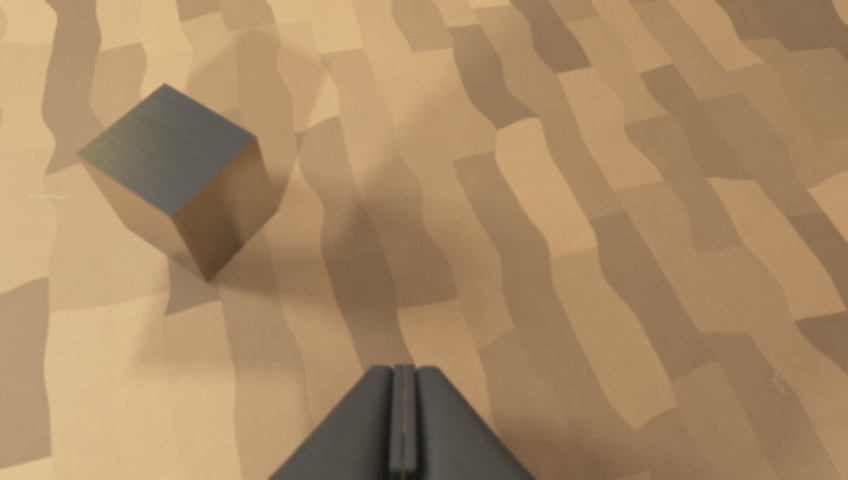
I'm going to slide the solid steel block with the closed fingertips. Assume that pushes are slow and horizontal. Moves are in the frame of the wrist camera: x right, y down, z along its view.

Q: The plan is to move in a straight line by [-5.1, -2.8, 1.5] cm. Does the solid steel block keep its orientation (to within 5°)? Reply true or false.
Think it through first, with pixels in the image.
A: The push goes from [404, 397] to [155, 241].
In the image, it goes mostly left.
The center of mass is at [186, 185]. Projected to the push's height, it's at [195, 203].
The push's line passes below the center of mass.
Pushing left, below the center of mass, turns it clockwise.
Answer: false
